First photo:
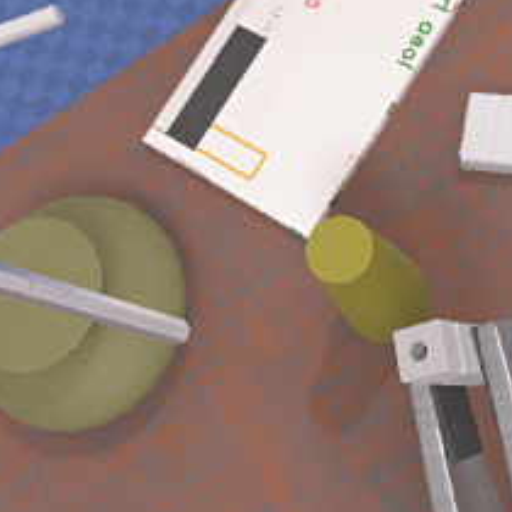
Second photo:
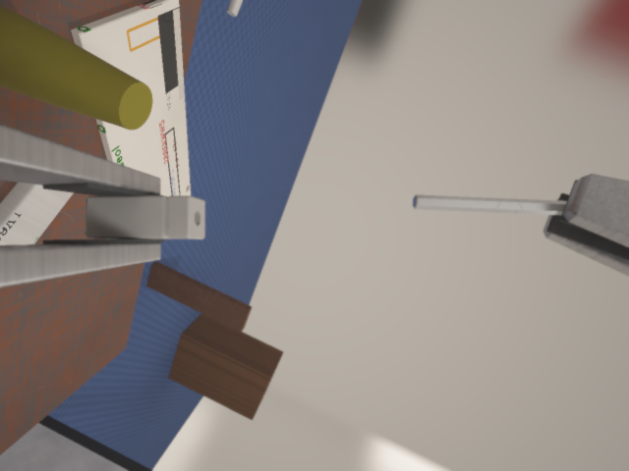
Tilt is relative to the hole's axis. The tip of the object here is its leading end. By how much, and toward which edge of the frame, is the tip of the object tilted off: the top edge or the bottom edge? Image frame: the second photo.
2° toward the top edge
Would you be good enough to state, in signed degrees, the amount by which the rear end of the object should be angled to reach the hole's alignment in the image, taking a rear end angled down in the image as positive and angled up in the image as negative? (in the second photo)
-2°
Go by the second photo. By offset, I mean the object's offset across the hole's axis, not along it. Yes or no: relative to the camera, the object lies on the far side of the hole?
Yes
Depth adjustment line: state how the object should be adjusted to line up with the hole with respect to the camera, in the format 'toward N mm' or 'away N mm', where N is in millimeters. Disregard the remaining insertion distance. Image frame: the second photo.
toward 1 mm
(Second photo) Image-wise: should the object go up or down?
Down
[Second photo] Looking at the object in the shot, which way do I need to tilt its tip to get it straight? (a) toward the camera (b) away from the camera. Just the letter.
b
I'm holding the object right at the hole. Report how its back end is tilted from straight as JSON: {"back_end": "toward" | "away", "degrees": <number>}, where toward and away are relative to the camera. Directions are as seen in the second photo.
{"back_end": "away", "degrees": 9}
